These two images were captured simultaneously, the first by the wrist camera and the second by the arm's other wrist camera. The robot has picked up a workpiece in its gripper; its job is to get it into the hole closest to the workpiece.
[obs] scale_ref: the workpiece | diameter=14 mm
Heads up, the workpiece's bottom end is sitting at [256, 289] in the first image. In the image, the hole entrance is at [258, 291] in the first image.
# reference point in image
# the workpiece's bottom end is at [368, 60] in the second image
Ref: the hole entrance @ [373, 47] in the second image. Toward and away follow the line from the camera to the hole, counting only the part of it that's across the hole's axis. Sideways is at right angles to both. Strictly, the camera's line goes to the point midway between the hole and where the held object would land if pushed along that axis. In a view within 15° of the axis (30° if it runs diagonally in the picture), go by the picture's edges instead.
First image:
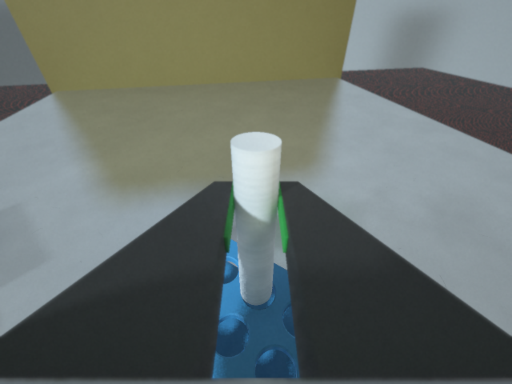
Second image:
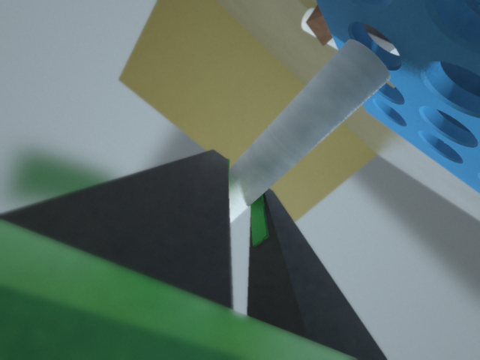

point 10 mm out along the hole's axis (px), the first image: [259, 279]
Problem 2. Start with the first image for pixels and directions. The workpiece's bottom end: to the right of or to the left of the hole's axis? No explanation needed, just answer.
left
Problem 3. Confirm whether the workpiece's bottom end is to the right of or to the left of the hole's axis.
left
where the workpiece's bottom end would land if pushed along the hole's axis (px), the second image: [377, 51]
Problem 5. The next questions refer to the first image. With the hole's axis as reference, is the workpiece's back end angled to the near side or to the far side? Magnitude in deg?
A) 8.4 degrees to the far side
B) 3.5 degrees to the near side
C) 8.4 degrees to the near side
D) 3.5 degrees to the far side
D
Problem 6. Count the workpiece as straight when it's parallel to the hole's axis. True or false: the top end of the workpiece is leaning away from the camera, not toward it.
True
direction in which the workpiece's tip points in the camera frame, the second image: [0.63, -0.65, -0.43]
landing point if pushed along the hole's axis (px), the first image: [256, 292]
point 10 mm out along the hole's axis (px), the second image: [339, 82]
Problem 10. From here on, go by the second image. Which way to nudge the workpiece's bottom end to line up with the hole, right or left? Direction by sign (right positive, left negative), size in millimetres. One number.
-1.3
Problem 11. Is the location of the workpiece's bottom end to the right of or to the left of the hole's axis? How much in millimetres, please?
1.3 mm right
